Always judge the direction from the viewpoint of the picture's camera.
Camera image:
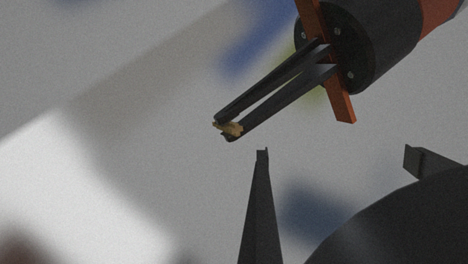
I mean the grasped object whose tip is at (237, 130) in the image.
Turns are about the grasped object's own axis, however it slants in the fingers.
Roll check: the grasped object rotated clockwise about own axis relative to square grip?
yes
